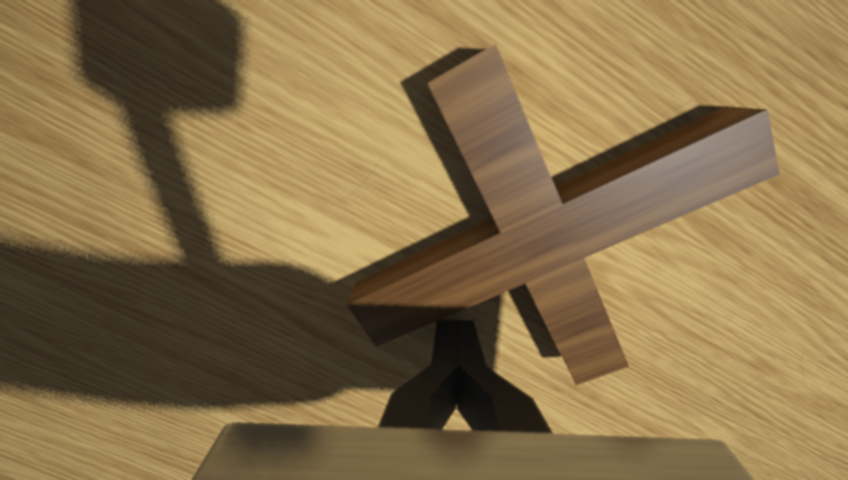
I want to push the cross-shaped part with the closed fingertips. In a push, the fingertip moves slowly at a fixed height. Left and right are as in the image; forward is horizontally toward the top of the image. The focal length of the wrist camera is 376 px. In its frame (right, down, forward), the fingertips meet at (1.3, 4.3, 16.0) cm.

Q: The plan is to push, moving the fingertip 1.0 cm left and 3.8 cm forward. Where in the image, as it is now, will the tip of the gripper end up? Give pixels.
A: (430, 258)

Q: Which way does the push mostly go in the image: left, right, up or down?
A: up

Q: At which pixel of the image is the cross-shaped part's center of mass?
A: (536, 236)

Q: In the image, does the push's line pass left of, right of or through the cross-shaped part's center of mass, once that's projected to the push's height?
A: Left of it

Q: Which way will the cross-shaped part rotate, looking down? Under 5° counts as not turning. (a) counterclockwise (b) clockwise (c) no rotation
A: b
